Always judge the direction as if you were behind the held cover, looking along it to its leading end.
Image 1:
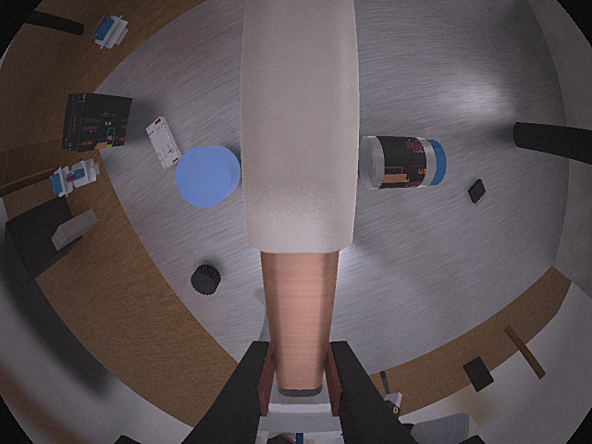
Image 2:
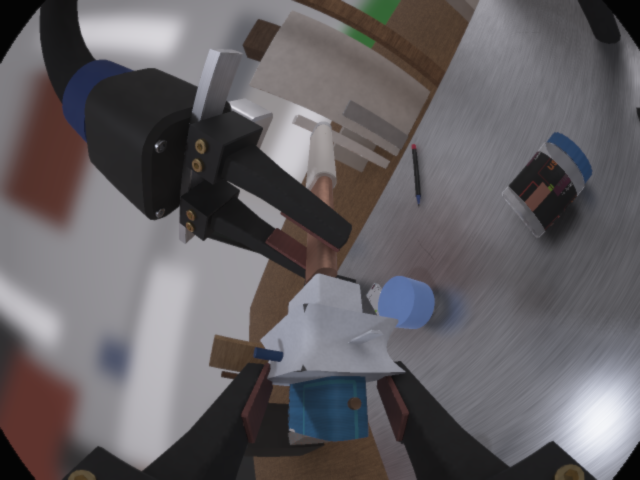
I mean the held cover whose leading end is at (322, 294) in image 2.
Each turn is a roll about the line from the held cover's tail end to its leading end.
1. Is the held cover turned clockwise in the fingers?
yes

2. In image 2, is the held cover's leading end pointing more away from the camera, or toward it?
away
